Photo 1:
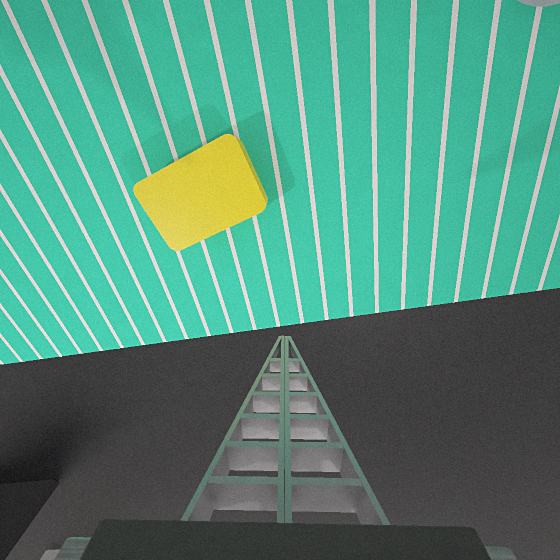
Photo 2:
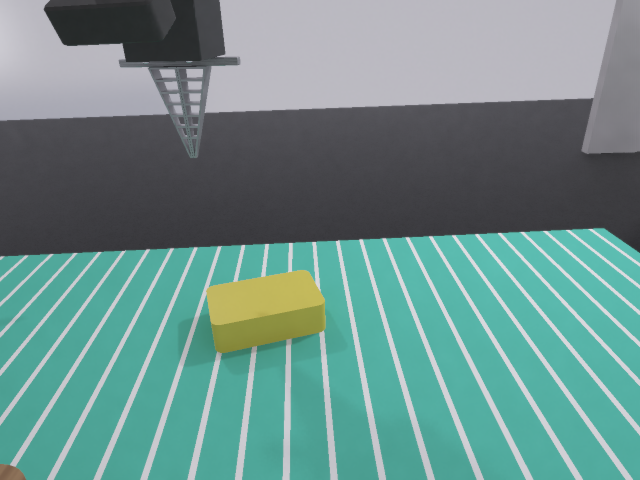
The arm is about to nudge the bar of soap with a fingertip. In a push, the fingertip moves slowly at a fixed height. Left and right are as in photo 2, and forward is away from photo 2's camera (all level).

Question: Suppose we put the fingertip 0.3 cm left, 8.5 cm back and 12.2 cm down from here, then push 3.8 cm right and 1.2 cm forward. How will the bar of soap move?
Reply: It slides along with almost no turn.
